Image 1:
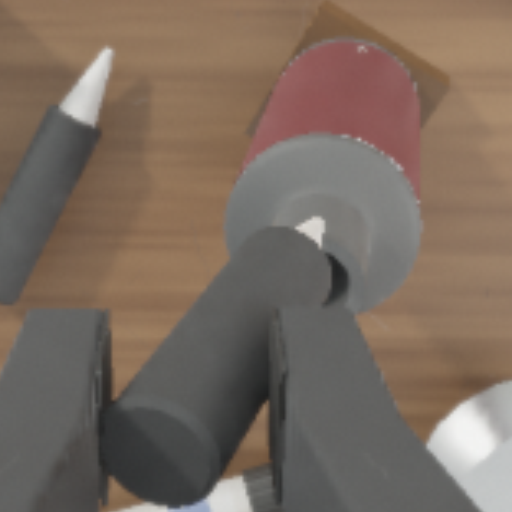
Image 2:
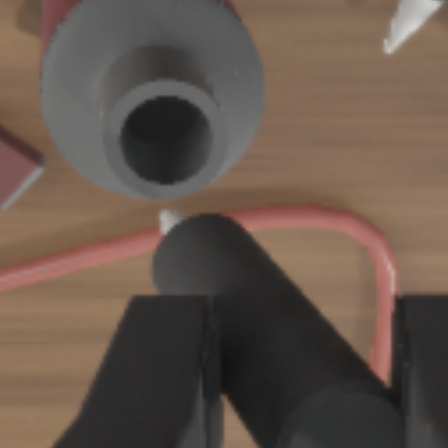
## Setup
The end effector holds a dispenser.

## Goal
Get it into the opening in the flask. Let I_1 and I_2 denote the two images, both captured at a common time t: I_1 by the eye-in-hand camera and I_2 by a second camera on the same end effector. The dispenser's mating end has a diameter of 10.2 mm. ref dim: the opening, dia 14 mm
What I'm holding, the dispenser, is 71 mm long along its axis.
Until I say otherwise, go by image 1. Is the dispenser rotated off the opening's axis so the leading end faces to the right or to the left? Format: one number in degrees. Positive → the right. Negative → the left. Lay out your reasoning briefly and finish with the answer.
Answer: Leading end at (317, 223)
50 mm back along its center line: (216, 368)
If it were straight, that would be at (286, 371)
The difference has a component of 69.5 px to the left
At about 7.83 px/mm, that's 69.5 / 7.83 = 8.9 mm
Its back end leans asin(8.9 / 50) = 10° that way, so its leading end points to the right
Answer: +10

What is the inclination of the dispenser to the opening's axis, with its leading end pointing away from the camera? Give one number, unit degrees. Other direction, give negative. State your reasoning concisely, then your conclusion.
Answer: Leading end at (317, 223)
50 mm back along its center line: (216, 368)
If it were straight, that would be at (286, 371)
The difference has a component of 14.3 px further from the camera
At about 6.75 px/mm, that's 14.3 / 6.75 = 2.1 mm
Its back end leans asin(2.1 / 50) = 2° that way, so its leading end points nearer to the camera
Answer: -2

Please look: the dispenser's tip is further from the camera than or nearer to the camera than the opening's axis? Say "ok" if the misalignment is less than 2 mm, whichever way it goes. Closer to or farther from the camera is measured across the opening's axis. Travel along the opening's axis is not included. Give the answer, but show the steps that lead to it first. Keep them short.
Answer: Image 1: leading end at (317, 223), opening at (310, 286)
Image 2: leading end at (166, 215), opening at (166, 140)
Let g be the gap along the axis, d the offset away from image 1's camera, and s the offset to the right in image 1
s ≈ -0.9 mm
In image 1 it looks -10.5 mm out along the axis: 0.43 g + 0.9 d = -10.5
In image 2 it looks 11.0 mm out along the axis: 0.33 g - 0.9 d - 0.29 s = 11.0
Solving: g = 0.3 mm, d = -11.8 mm
Answer: Nearer

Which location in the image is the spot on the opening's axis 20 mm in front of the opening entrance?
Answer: (299, 340)

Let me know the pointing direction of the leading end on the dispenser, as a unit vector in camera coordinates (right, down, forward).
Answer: [0.34, -0.44, 0.83]

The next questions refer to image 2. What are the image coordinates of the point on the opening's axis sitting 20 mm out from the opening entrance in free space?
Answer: (179, 189)

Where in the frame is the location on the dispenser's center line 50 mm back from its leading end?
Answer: (277, 359)

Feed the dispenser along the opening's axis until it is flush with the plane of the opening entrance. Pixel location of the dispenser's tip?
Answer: (166, 214)

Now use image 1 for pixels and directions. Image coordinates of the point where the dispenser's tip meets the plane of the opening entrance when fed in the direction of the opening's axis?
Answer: (317, 222)

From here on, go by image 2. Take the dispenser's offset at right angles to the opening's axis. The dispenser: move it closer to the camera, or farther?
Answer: Closer
